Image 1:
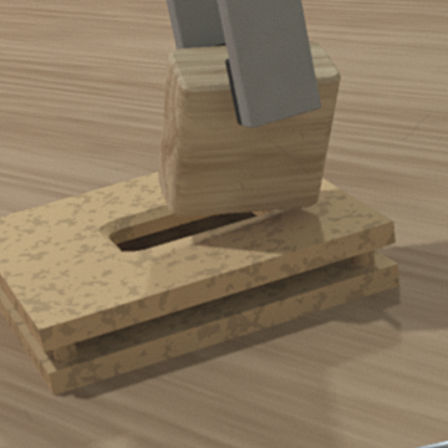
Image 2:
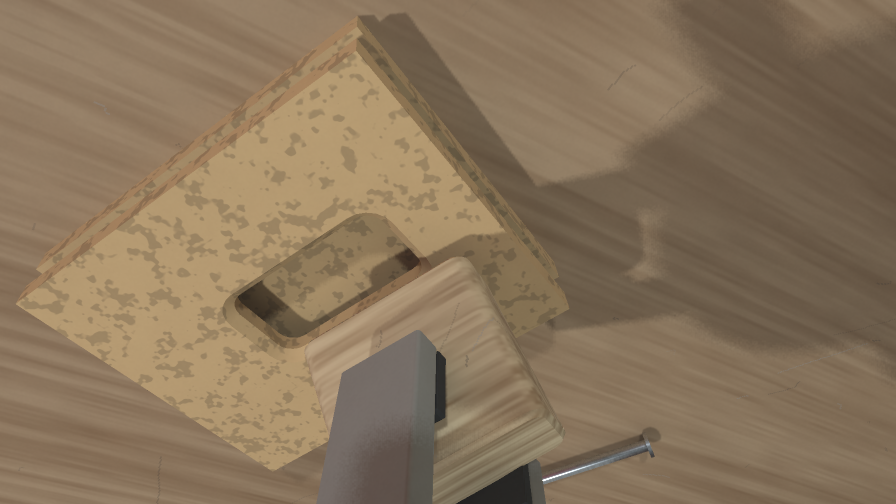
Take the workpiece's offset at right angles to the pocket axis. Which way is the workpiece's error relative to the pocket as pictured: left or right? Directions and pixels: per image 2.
Right
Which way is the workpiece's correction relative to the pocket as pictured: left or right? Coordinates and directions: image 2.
Left
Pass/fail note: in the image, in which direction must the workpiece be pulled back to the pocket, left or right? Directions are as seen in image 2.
Left
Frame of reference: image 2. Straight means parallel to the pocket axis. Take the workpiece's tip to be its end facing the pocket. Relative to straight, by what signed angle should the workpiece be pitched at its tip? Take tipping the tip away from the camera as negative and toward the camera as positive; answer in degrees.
-10°
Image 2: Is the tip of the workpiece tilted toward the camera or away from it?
toward
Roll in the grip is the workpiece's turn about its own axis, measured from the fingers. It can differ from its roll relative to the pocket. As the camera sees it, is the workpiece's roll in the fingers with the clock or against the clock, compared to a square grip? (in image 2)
with the clock
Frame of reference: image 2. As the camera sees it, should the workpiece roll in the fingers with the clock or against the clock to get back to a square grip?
against the clock
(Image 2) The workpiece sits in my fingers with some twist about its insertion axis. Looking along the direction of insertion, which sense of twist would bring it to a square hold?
Counterclockwise
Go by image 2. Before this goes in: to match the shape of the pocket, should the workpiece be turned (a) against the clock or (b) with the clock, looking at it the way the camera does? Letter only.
a
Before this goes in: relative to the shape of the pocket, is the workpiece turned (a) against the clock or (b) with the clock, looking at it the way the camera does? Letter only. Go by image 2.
b
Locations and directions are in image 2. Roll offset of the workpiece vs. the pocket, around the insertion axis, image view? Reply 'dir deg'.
cw 9
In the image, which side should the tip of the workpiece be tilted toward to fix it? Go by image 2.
Right
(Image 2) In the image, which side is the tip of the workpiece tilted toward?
Left
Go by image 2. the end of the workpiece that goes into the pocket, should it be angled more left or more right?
right
